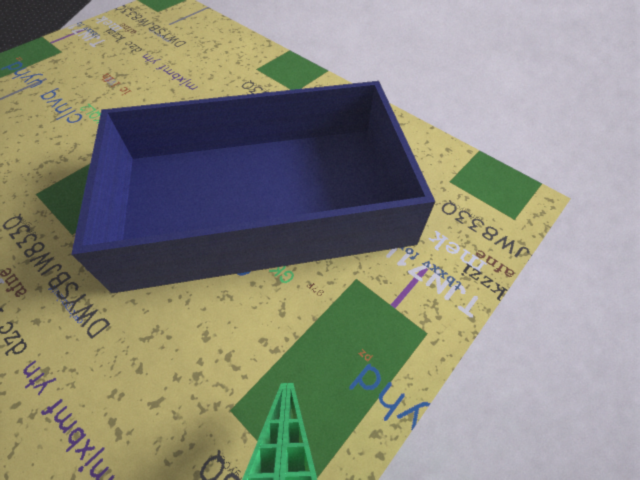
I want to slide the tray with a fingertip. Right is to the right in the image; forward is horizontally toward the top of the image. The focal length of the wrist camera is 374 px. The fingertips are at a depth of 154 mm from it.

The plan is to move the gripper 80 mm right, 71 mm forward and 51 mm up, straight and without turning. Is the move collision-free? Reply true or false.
true

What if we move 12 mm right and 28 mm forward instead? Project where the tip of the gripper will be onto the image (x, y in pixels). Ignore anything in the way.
[317, 327]

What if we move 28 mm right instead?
[354, 392]
